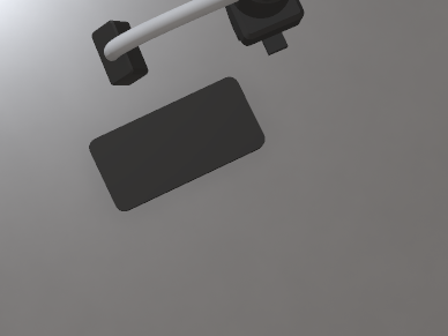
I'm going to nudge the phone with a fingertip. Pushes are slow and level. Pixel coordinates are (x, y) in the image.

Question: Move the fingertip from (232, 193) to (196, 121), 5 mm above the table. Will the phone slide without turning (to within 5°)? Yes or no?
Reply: No
